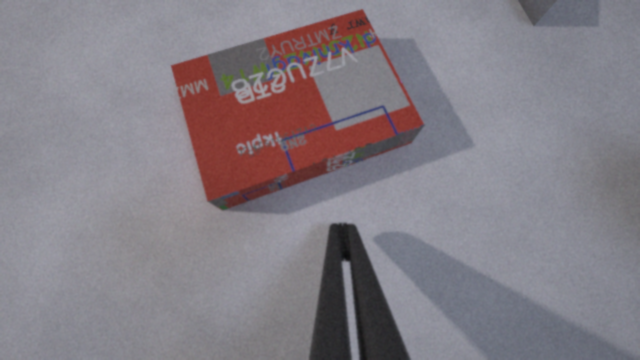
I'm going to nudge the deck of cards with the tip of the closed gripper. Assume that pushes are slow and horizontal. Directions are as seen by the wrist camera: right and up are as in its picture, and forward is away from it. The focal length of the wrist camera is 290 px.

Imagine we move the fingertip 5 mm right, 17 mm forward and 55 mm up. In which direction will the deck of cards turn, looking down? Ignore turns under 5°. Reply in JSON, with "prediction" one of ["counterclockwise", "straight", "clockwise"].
{"prediction": "counterclockwise"}
